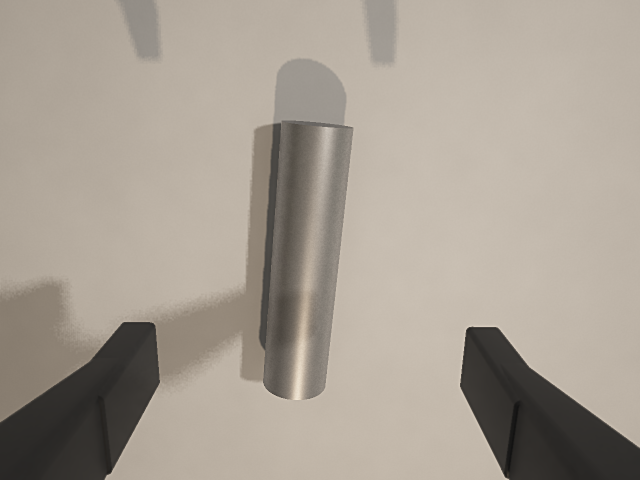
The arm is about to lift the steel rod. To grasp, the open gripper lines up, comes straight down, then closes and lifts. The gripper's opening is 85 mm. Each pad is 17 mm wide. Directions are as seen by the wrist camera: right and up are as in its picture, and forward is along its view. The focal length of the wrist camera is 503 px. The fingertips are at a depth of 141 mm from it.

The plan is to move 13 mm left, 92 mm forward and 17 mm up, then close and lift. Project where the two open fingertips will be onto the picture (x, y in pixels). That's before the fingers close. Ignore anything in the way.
(194, 271) and (378, 274)

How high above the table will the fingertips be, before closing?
11 mm

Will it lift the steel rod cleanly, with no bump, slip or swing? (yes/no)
yes
